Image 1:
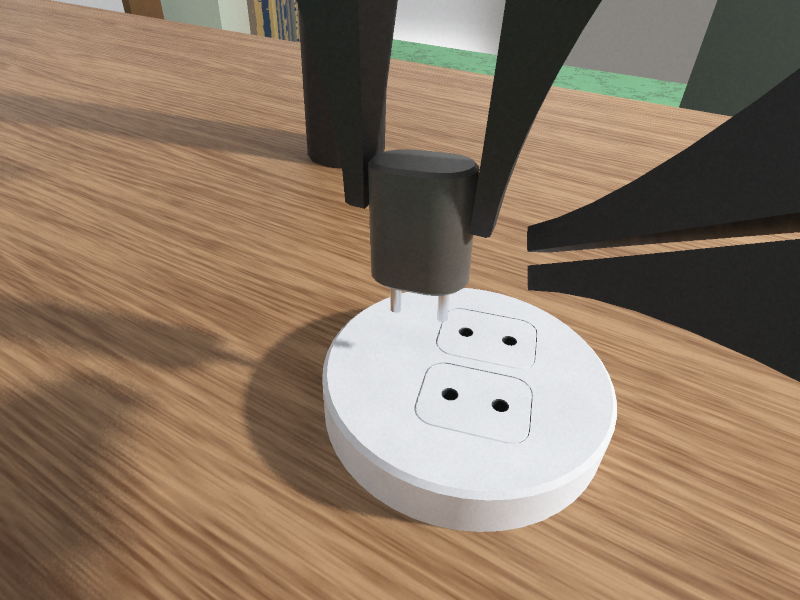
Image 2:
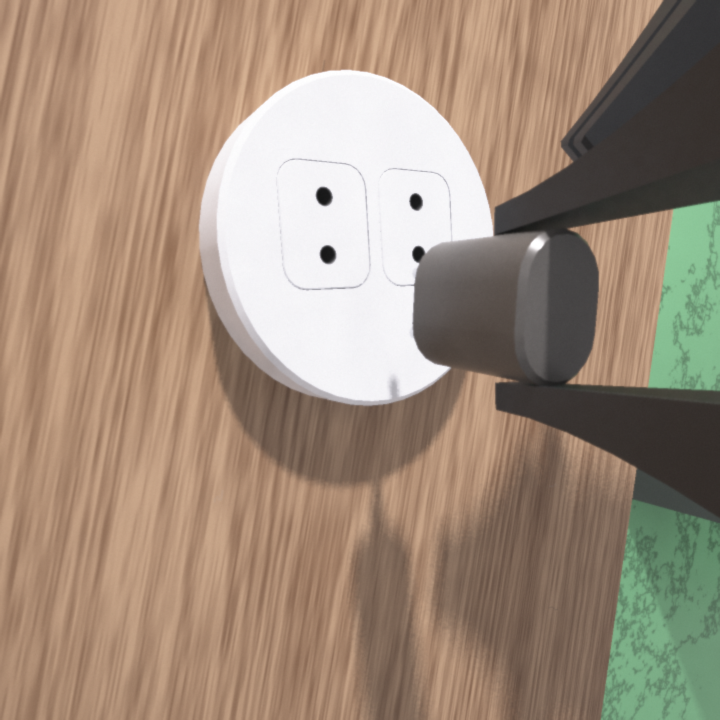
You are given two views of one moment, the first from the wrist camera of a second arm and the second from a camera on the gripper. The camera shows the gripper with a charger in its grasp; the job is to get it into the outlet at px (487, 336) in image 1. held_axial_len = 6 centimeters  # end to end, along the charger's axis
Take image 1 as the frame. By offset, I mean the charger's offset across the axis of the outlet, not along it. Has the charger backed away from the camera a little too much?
No

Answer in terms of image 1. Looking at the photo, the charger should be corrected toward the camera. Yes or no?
No

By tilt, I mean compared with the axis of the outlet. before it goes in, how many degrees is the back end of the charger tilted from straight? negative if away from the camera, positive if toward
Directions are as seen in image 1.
-4°

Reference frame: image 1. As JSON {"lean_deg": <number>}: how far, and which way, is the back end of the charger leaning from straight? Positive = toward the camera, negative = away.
{"lean_deg": -4}

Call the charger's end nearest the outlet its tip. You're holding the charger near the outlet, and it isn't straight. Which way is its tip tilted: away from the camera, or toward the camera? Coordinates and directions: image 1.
toward

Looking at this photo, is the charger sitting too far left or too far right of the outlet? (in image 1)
It's sitting too far left.

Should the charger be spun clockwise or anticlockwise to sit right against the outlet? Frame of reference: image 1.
anticlockwise

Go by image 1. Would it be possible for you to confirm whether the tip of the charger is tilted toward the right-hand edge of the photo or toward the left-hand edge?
It is tilted toward the right-hand edge.

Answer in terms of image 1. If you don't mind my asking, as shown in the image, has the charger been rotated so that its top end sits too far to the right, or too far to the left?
Its top end sits 3° too far to the left.

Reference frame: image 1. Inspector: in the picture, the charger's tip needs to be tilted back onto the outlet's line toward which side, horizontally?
Left
